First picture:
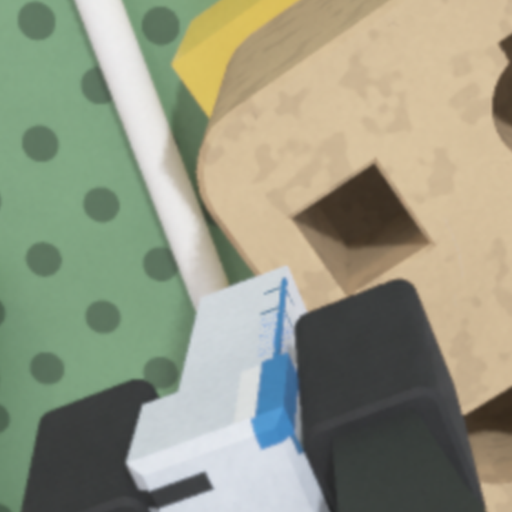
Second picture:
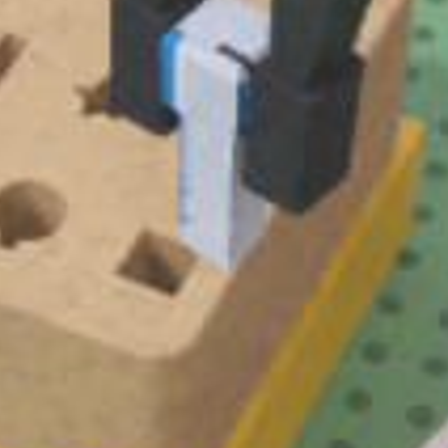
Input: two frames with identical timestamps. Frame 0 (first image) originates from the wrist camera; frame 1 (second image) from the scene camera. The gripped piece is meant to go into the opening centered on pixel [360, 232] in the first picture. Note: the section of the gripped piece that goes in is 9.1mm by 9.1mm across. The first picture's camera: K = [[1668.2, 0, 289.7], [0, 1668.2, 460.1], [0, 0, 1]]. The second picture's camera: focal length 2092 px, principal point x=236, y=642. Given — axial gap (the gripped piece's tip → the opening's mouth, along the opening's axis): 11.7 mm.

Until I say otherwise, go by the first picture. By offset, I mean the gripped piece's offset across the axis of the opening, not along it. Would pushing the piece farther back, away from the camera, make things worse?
Yes

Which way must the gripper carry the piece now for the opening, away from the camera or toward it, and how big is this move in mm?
Toward the camera, 6.0 mm.

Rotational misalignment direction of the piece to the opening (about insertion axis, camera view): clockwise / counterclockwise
clockwise

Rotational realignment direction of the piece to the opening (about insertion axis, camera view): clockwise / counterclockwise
counterclockwise

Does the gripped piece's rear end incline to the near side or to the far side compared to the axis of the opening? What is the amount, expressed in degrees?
0 degrees
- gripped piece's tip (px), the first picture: x=261, y=322
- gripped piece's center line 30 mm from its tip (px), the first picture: x=245, y=448
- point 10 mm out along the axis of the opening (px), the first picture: x=361, y=262
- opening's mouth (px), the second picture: x=160, y=261
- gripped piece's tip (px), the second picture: x=223, y=239
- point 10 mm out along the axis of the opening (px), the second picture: x=159, y=217
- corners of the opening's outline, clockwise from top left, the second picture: x=144, y=226, x=204, y=249, x=175, y=295, x=115, y=272
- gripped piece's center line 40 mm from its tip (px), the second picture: x=228, y=39
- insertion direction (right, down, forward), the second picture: [-0.02, 0.50, 0.87]
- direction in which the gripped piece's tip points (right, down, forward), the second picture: [-0.02, 0.50, 0.87]
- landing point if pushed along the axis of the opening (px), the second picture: x=221, y=289
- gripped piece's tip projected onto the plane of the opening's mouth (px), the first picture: x=266, y=283

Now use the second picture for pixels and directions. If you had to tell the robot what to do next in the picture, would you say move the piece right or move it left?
I'd say move it left.

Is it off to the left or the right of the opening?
right
